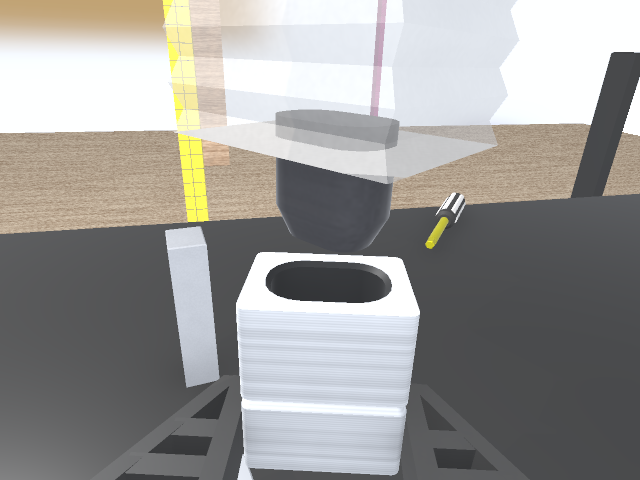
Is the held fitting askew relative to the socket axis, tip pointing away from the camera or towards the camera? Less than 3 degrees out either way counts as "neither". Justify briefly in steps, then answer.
If it were straight, the held fitting would be seen about 68° from end-on
It's seen about 67° from end-on
Its tail end leans 68 - 67 = 1° towards the camera, so its tip points away from the camera
Answer: neither

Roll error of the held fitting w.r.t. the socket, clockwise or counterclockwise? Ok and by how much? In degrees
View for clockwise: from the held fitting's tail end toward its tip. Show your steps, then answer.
Across its tip, its midline runs from [298, 224] to [364, 248]
Matched to the socket, that would run from [287, 233] to [372, 237]
So it's rolled about 39° clockwise
Answer: 39 degrees clockwise

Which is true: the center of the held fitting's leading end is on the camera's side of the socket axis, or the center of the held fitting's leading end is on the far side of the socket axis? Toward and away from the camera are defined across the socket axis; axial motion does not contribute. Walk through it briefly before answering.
Tip at [329, 235], socket at [328, 279]
Gap along the axis ≈ 6.9 mm
Pushed straight in, it lands at [328, 274]
Its miss has a component of 5.0 px away from the camera
Scale that way ≈ 2.84 px/mm
Offset = 5.0 / 2.84 = 1.8 mm
Answer: Far side
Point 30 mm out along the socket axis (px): [336, 80]
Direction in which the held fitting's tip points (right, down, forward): [-0.03, 0.92, 0.40]
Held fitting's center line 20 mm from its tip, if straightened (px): [335, 103]
